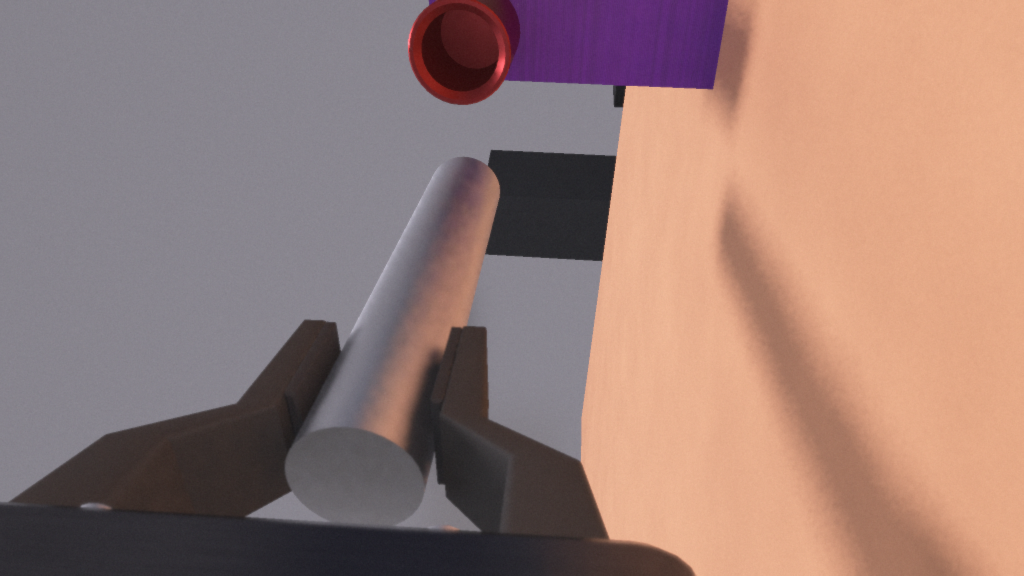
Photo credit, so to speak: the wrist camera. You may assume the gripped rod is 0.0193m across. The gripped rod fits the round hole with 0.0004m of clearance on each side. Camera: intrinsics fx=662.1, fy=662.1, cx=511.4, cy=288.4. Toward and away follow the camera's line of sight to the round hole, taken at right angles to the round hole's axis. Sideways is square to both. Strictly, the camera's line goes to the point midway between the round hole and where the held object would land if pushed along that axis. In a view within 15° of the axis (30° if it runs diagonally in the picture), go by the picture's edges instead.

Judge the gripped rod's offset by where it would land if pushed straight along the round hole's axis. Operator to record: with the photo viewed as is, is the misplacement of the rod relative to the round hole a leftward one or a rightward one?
Rightward
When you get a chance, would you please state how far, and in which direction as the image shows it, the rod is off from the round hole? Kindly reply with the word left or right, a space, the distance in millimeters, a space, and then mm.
right 18 mm
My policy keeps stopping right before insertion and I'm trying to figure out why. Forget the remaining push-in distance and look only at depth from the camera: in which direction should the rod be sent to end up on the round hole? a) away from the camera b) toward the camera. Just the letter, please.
b
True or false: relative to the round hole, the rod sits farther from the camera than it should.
True
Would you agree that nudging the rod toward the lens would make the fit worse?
No
